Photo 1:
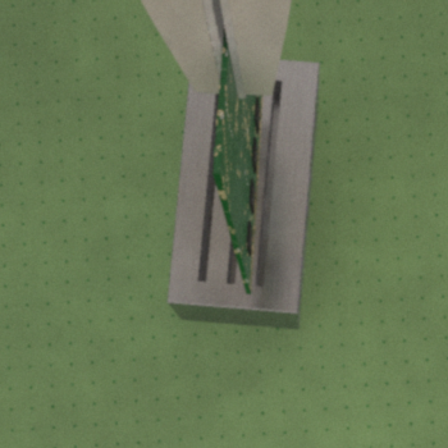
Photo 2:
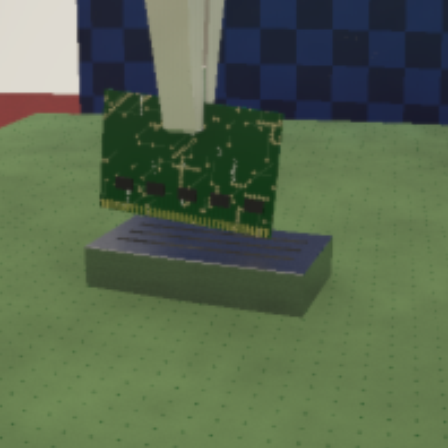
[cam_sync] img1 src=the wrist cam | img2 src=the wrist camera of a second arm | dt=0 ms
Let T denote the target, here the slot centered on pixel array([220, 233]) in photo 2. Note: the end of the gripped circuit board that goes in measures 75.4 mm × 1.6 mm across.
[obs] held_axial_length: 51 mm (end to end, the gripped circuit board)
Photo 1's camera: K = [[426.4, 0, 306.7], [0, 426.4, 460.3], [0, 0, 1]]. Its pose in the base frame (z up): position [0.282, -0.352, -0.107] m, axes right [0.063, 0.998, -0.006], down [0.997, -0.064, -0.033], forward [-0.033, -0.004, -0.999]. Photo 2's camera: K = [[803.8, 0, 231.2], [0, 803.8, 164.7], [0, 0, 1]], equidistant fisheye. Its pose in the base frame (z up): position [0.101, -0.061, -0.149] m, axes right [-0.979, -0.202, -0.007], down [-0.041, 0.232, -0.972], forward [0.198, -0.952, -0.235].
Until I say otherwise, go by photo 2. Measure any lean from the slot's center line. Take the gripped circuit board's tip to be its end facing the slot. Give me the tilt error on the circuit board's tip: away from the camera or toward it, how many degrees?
Away from the camera, 2°
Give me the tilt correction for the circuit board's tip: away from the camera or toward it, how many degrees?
Toward the camera, 2°
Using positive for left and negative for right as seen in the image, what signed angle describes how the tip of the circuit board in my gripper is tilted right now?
5°
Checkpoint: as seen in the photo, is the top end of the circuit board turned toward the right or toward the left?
right
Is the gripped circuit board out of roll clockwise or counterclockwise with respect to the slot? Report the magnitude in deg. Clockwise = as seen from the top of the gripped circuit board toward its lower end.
counterclockwise, 3°
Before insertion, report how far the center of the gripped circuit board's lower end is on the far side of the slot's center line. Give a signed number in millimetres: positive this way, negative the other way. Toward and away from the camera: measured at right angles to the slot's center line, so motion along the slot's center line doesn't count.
-13
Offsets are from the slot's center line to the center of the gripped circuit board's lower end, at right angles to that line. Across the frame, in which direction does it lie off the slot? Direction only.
left
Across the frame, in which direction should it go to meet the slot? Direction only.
right
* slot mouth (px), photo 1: [211, 177]
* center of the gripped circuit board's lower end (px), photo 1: [255, 190]
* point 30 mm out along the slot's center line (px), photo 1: [188, 106]
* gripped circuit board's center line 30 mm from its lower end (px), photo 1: [241, 107]
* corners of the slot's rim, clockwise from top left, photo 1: [217, 76], [225, 76], [206, 281], [197, 280]
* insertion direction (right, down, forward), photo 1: [0.01, 0.03, 1.00]
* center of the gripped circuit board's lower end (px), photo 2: [182, 222]
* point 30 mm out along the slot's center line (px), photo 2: [219, 165]
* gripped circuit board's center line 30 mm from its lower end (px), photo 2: [187, 151]
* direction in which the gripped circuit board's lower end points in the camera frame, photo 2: [-0.08, 0.96, 0.26]
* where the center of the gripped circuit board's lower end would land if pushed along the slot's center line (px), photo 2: [183, 243]
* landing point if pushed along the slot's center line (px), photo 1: [258, 207]
